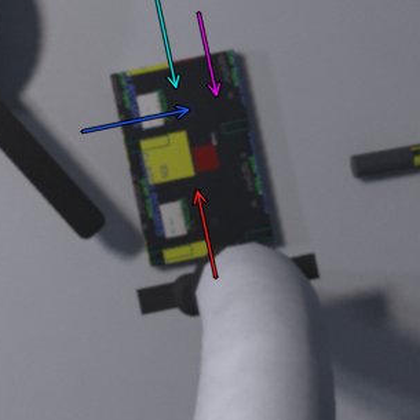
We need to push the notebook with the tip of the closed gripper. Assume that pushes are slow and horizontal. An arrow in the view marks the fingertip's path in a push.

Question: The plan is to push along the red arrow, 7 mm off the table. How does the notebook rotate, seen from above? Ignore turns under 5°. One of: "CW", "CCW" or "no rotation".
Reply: no rotation
